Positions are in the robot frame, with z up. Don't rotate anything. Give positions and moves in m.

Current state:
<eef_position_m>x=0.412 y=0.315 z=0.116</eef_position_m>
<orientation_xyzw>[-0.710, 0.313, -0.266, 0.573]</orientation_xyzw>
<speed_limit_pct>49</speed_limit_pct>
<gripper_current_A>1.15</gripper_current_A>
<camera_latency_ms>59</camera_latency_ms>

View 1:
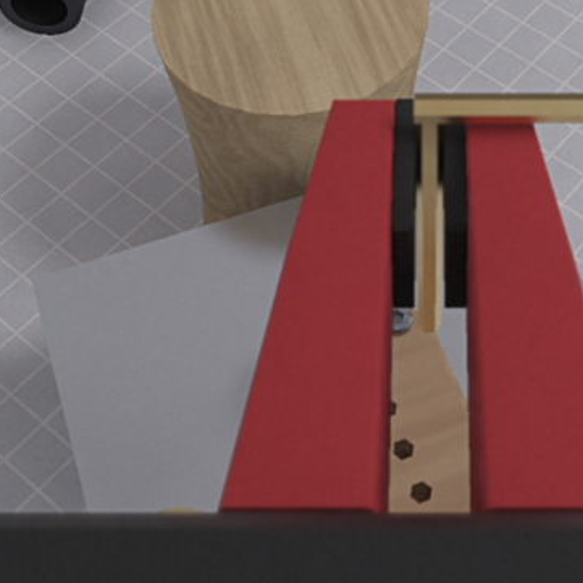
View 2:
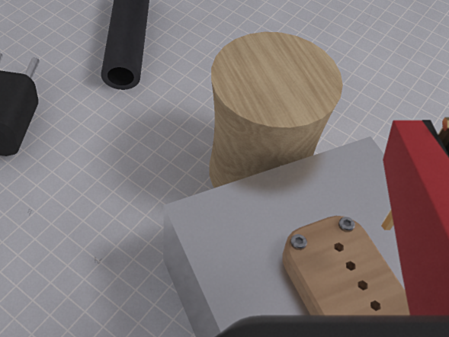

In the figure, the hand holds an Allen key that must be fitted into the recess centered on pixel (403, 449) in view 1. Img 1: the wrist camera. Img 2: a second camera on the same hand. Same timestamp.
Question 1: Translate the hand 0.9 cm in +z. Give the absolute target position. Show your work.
Now at x=0.412 y=0.315 z=0.116
Move by x=0.000 y=0.000 z=0.009
x: 0.412 + 0.000 = 0.412
y: 0.315 + 0.000 = 0.315
z: 0.116 + 0.009 = 0.125
=> x=0.412 y=0.315 z=0.125
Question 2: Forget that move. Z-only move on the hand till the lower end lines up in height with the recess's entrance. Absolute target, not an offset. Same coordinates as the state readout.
x=0.412 y=0.315 z=0.094
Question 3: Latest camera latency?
59 ms
